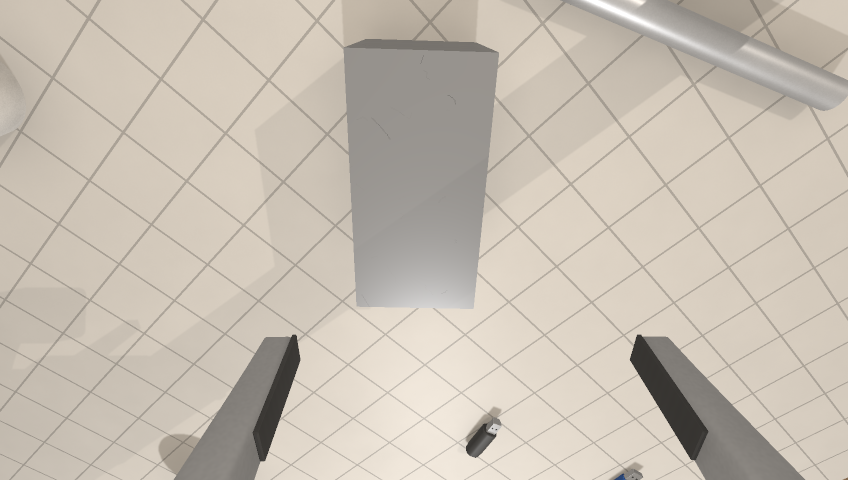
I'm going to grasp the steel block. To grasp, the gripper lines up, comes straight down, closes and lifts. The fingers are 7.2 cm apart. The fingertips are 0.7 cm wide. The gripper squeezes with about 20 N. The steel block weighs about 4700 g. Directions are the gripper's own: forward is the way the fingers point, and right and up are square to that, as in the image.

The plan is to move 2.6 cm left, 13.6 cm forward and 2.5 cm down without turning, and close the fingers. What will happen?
A finger hits the steel block on the way in.

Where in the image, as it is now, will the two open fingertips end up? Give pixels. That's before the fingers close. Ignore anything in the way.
(320, 208) and (458, 208)

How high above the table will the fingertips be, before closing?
5.7 cm
